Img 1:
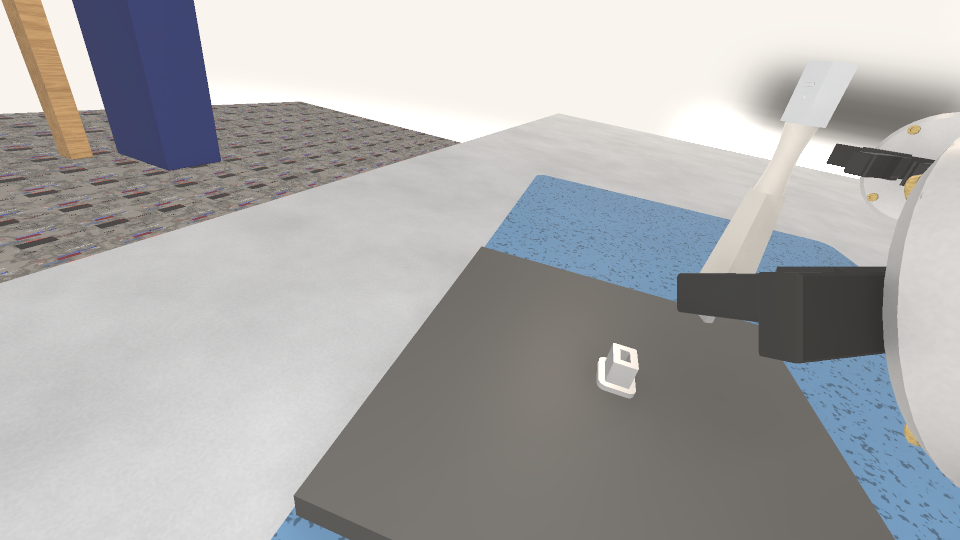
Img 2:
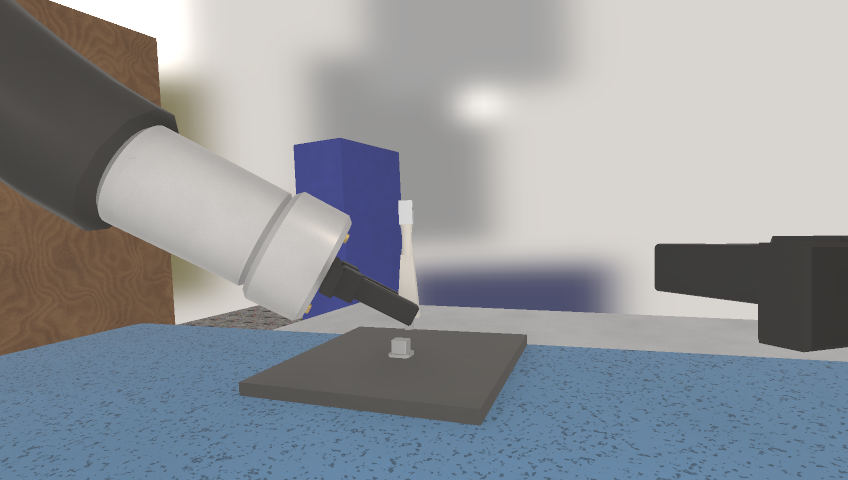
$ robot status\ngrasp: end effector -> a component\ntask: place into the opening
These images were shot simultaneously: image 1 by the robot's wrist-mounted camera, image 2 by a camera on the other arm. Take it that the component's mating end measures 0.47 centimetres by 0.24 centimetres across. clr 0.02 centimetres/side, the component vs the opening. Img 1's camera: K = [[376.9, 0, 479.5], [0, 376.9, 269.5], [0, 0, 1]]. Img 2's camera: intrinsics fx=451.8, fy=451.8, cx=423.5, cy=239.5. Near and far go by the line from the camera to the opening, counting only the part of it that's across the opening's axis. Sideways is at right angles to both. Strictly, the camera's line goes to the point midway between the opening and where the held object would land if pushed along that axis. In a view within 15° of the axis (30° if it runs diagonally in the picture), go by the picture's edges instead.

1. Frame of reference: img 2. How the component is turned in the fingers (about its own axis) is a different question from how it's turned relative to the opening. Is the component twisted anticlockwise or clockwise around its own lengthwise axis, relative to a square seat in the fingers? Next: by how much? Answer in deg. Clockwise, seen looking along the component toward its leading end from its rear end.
17° clockwise
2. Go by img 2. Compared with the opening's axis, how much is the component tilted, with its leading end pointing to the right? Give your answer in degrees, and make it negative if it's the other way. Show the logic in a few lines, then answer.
Leading end at x=409, y=329
50 mm back along its center line: x=406, y=239
If it were straight, that would be at x=405, y=239
The difference has a component of 1.8 px to the right
At about 1.81 px/mm, that's 1.8 / 1.81 = 1.0 mm
Its rear end leans asin(1.0 / 50) = 1° that way, so its leading end points to the left
Answer: -1
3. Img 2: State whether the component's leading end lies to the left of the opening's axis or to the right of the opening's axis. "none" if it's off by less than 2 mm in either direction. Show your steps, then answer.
Leading end at x=409, y=329, opening at x=400, y=339
Gap along the axis ≈ 11.8 mm
Pushed straight in, it lands at x=410, y=350
Its miss has a component of 9.0 px to the right
Scale that way ≈ 1.72 px/mm
Offset = 9.0 / 1.72 = 5.2 mm
Answer: right
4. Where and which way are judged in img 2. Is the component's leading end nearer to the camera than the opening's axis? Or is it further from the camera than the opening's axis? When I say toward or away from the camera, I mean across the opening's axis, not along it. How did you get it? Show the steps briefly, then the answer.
Img 2: leading end at x=409, y=329, opening at x=400, y=339
Img 1: leading end at x=704, y=318, opening at x=625, y=355
Let g be the gap along the axis, d the offset away from img 2's camera, and s the offset to the right in img 2
s ≈ 5.2 mm
In img 2 it looks 5.1 mm out along the axis: 0.97 g + 0.25 d = 5.1
In img 1 it looks 16.1 mm across the axis (right is positive): -0.76 d - 0.65 s = 16.1
Solving: g = 11.9 mm, d = -25.6 mm
Answer: nearer
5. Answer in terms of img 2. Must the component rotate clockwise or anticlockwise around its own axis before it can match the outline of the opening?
clockwise
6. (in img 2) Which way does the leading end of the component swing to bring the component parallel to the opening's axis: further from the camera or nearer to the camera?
further
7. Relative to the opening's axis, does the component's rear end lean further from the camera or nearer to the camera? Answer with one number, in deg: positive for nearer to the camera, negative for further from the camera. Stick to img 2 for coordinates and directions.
-2
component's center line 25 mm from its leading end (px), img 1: x=740, y=247
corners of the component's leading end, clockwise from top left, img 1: x=697, y=313, x=704, y=314, x=712, y=323, x=704, y=322
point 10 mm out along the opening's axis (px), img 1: x=637, y=330
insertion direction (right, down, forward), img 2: [0.05, 1.00, 0.04]
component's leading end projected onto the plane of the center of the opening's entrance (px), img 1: x=688, y=347
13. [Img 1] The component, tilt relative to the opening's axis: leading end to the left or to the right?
right
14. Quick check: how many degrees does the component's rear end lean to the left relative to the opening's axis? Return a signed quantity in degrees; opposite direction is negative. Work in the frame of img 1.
2
